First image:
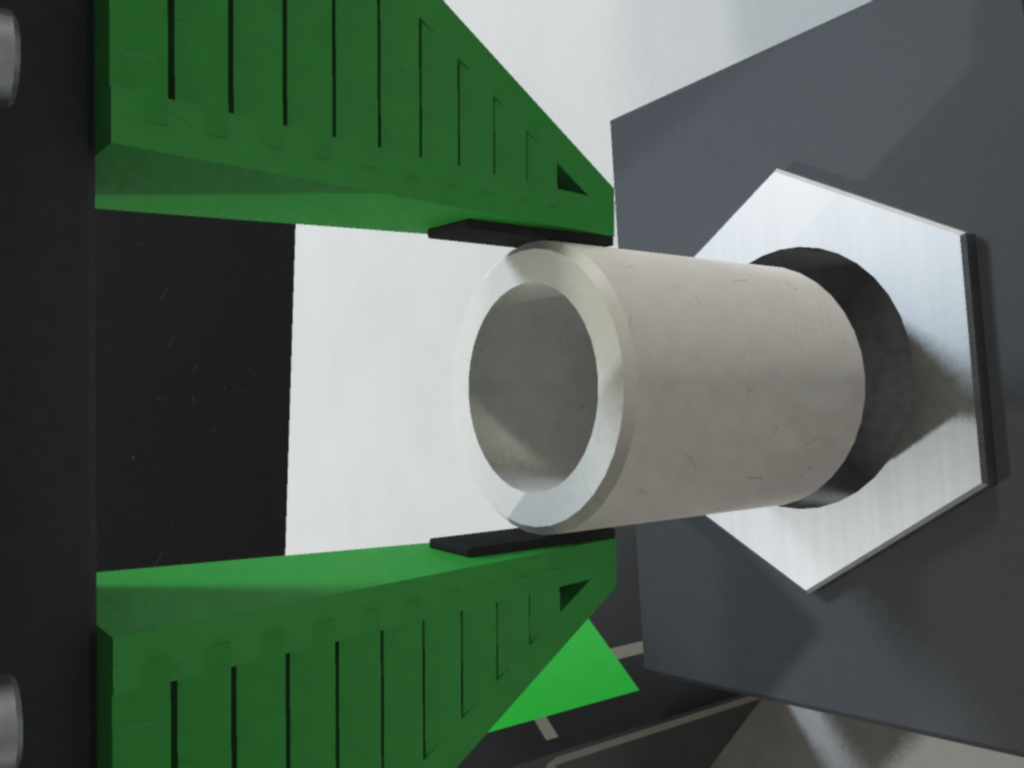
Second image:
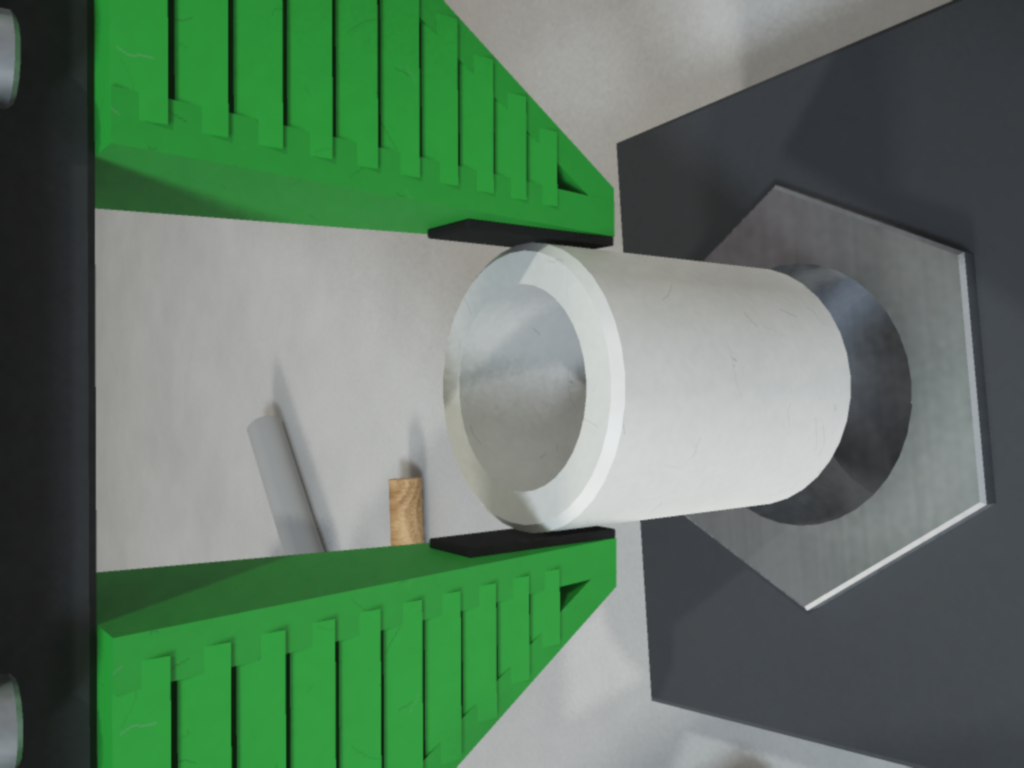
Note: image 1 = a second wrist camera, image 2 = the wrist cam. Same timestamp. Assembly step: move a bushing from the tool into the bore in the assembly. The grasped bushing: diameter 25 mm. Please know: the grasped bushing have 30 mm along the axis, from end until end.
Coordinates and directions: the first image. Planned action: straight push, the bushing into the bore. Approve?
Yes. It's lined up and straight, so slide it straight in.
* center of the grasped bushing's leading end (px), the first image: (757, 386)
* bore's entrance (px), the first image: (789, 377)
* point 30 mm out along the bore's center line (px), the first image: (583, 377)
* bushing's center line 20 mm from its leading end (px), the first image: (617, 387)
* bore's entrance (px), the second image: (788, 394)
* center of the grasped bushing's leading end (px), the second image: (745, 386)
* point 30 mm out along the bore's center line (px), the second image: (582, 397)
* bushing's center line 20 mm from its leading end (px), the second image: (606, 387)
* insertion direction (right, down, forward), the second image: [0.80, 0.00, 0.60]
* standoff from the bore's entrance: 6.5 mm
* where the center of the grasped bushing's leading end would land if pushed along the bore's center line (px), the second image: (783, 386)
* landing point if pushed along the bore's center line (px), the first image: (795, 386)
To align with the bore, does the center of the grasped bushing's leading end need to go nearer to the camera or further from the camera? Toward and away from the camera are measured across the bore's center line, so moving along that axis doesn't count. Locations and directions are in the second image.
nearer
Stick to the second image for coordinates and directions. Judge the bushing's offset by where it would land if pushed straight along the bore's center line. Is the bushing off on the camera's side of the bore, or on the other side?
the other side
